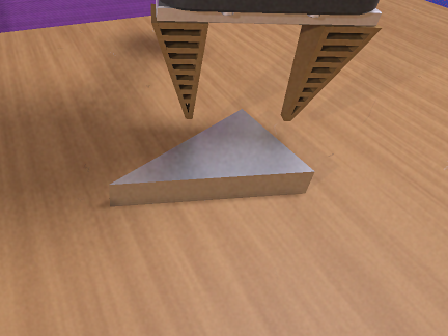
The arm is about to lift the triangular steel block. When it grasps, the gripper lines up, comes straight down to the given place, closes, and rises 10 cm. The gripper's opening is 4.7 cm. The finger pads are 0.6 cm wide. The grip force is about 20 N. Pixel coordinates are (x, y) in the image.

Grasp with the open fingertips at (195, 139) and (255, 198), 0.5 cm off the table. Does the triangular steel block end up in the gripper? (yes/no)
yes
